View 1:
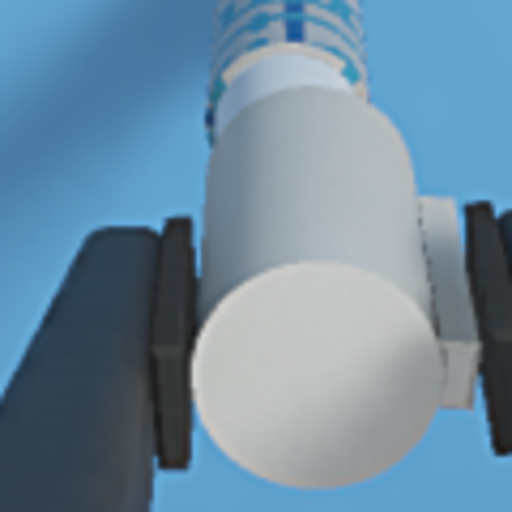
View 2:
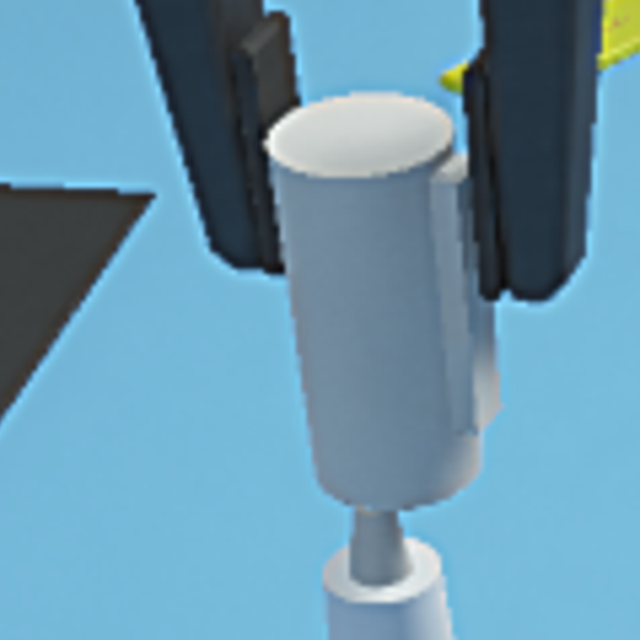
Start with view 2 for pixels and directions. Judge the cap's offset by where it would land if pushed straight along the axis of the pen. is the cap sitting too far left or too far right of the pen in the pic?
too far right
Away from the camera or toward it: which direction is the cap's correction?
Toward the camera.
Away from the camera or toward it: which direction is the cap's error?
Away from the camera.
